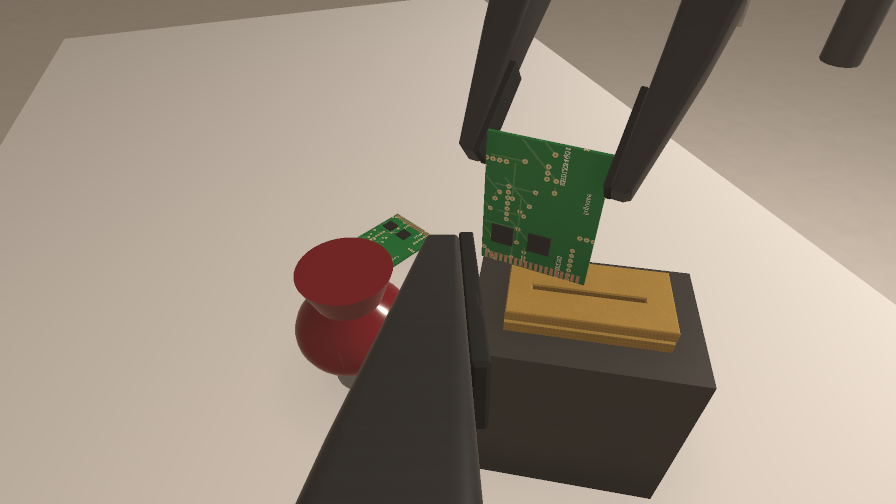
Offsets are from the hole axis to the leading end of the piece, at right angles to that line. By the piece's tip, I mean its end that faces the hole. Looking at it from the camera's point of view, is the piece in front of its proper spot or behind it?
behind
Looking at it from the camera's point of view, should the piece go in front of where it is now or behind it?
front
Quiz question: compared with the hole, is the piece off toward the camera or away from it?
Away from it
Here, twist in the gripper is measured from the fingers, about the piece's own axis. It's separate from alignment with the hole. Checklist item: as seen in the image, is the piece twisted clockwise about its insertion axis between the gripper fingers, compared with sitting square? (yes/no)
No
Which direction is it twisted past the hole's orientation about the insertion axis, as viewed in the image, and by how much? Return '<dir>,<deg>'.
clockwise,13.9
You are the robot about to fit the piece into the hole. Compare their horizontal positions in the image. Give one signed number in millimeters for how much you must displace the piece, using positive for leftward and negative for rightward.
-22.2 mm
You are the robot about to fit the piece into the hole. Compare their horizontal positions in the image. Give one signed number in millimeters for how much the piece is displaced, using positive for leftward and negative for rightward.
+22.2 mm
